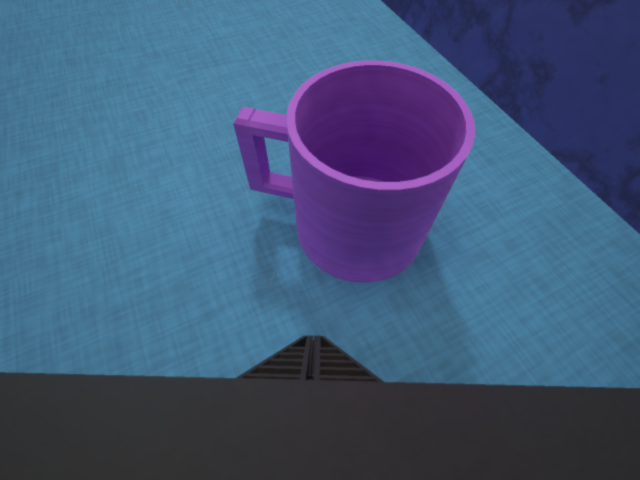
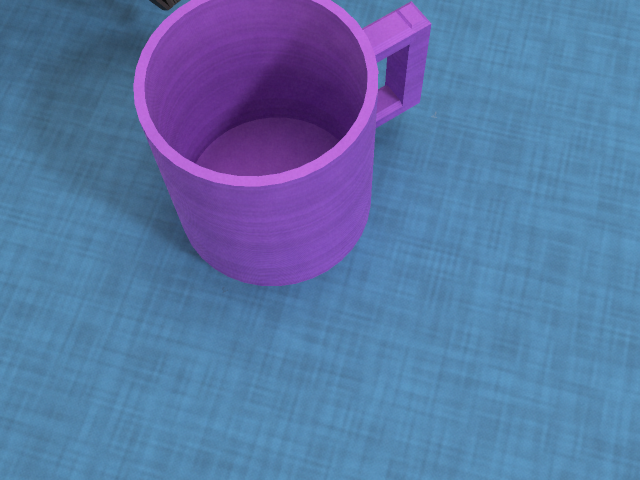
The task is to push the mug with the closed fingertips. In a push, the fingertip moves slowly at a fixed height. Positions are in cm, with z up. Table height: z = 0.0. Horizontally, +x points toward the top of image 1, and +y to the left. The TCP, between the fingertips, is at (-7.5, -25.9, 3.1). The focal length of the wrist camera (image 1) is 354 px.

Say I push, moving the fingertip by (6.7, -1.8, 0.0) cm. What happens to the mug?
It slides along with almost no turn.

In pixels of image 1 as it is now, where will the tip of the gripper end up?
(349, 213)

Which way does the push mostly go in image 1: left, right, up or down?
up
